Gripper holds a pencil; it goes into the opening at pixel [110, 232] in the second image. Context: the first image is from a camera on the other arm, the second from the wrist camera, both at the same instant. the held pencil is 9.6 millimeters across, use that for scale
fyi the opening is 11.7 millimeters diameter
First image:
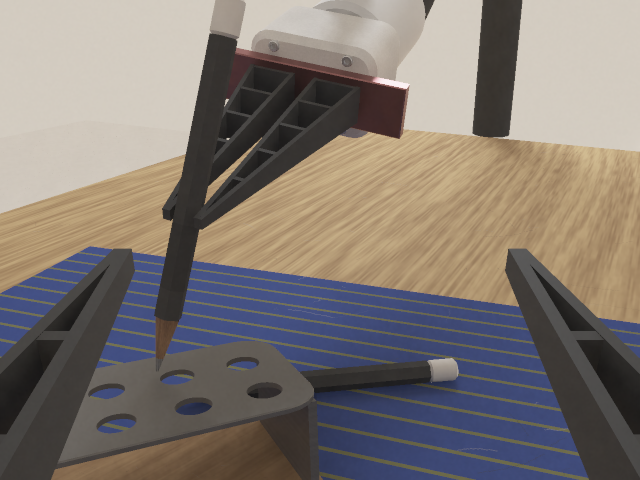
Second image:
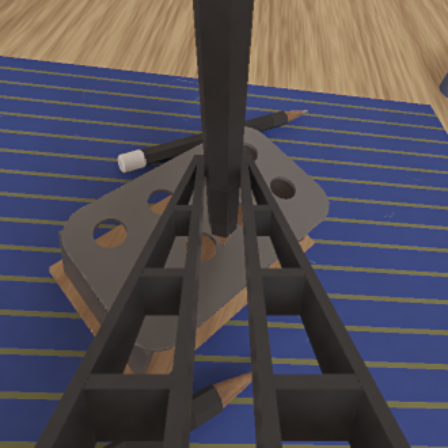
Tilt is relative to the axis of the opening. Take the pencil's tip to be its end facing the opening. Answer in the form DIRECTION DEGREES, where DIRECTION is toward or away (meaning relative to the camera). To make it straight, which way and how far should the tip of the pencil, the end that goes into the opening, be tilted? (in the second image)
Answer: toward 10.8

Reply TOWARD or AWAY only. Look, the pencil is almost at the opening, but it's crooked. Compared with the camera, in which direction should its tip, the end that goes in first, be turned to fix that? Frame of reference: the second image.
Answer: TOWARD

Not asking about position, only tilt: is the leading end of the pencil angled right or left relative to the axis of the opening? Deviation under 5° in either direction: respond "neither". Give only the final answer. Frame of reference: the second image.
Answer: Right

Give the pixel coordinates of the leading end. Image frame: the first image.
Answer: (156, 370)

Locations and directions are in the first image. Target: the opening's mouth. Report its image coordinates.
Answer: (264, 390)

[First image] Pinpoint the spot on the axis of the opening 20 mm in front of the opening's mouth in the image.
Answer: (261, 332)

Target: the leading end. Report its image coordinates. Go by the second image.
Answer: (222, 245)

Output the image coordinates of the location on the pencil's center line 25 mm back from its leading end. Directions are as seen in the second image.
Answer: (222, 218)

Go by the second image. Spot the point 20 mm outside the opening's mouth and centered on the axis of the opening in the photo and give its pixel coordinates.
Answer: (111, 201)

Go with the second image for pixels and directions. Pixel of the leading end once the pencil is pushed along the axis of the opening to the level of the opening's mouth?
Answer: (221, 247)

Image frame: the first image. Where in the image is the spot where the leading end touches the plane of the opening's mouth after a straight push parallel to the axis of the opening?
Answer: (157, 375)
